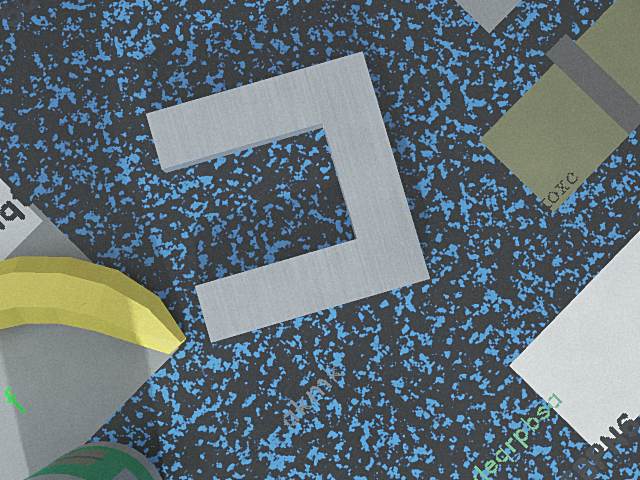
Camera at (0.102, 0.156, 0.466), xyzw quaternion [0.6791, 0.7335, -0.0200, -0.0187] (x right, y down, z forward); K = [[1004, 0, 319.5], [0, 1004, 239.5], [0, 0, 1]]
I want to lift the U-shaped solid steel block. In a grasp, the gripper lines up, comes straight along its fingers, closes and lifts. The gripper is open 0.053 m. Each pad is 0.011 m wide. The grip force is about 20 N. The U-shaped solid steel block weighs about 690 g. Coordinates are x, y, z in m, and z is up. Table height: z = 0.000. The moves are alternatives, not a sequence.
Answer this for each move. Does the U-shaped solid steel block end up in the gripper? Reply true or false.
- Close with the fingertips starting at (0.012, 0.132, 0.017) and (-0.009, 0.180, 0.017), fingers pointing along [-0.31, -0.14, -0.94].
false
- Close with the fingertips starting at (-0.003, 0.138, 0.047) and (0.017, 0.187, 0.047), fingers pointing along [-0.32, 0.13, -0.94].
false
